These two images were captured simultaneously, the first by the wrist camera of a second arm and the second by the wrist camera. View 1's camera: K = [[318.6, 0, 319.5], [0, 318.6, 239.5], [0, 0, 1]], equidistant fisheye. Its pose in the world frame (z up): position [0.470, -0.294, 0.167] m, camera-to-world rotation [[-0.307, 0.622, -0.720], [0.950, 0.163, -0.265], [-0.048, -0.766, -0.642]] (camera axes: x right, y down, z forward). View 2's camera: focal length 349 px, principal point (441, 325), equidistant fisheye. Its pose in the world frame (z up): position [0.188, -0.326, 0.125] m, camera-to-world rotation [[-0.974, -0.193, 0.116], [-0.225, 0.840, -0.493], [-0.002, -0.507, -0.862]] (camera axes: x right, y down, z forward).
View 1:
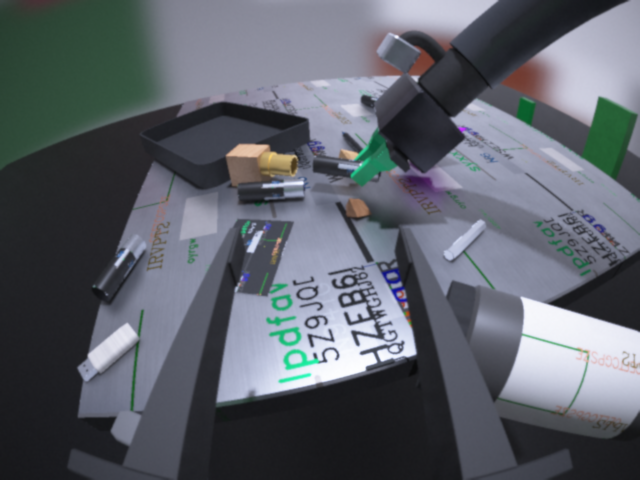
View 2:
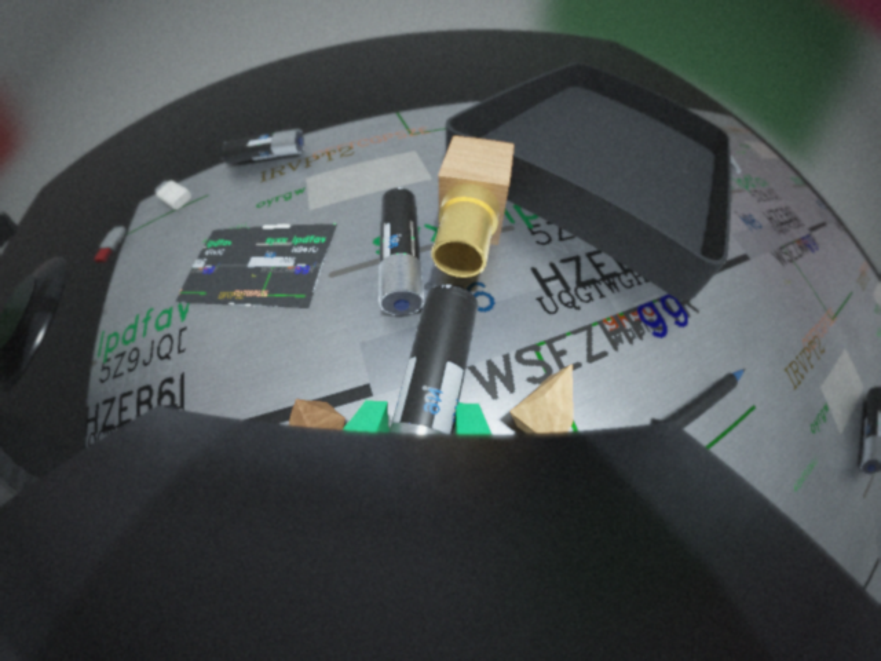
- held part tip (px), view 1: (314, 163)
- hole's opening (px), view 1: (294, 166)
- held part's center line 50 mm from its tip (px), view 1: (364, 170)
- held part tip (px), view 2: (452, 300)
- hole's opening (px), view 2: (458, 259)
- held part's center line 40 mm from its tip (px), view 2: (426, 412)
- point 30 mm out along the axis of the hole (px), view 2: (442, 324)
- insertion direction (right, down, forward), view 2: [0.21, -0.84, 0.50]
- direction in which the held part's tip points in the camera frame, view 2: [0.21, -0.86, 0.46]
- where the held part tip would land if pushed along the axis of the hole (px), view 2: (463, 253)
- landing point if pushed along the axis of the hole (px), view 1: (294, 162)

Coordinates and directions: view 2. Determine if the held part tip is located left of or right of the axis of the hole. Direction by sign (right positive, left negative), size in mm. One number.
1

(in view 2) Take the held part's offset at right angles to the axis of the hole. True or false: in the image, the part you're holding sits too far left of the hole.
False

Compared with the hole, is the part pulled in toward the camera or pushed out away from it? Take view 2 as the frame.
Pulled in

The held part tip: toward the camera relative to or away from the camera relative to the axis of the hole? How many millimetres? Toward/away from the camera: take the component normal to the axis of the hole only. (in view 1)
0 mm
